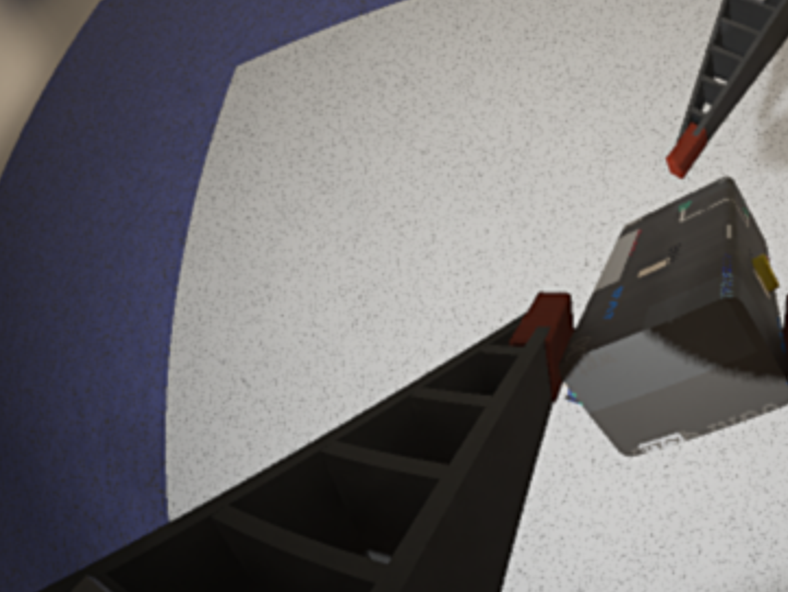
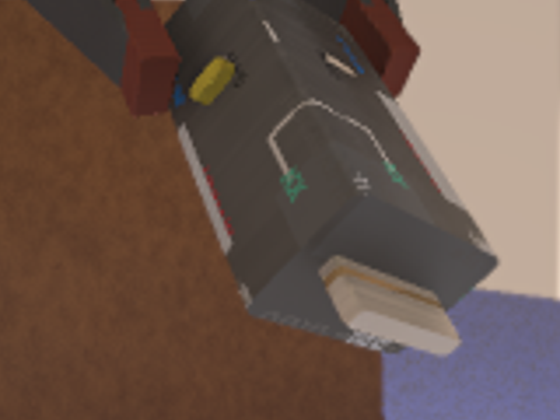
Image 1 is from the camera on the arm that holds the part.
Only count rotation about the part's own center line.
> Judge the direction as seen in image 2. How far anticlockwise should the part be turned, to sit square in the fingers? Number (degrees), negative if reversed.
28.3

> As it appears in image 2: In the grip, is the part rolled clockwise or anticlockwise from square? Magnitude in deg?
Clockwise, 28.3°
